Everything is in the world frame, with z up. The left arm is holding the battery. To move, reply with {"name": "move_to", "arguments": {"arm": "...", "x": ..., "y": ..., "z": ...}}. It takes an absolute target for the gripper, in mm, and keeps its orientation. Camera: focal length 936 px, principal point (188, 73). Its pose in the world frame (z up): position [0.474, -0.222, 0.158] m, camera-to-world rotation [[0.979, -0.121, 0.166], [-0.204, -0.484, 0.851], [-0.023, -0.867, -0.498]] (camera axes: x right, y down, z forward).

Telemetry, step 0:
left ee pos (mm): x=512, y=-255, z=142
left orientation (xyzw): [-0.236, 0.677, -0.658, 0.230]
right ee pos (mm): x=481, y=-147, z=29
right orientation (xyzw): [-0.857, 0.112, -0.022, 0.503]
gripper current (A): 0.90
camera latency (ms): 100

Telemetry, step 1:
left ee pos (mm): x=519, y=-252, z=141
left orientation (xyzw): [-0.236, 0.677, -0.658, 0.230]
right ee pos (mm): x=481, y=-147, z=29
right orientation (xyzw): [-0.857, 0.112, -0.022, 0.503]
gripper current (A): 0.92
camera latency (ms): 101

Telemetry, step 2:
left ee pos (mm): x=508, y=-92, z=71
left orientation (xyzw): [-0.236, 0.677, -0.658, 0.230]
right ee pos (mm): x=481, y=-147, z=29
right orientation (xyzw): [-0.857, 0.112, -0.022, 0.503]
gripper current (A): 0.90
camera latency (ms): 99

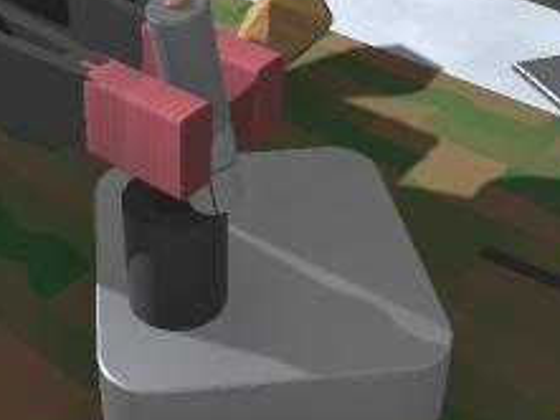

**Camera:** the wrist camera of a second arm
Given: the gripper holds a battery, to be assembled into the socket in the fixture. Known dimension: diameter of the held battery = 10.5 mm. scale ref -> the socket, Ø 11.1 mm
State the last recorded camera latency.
99 ms
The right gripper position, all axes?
x=481, y=-147, z=29
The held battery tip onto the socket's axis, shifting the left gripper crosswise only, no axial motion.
{"name": "move_to", "arguments": {"arm": "left", "x": 501, "y": -85, "z": 71}}
